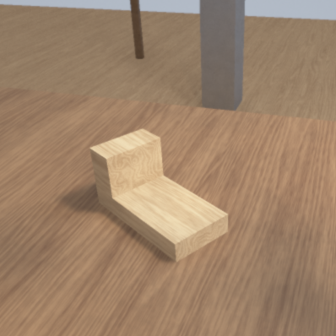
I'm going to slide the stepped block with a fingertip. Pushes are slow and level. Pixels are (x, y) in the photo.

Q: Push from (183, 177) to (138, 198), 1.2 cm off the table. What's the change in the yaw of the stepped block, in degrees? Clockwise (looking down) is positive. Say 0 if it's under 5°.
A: -21
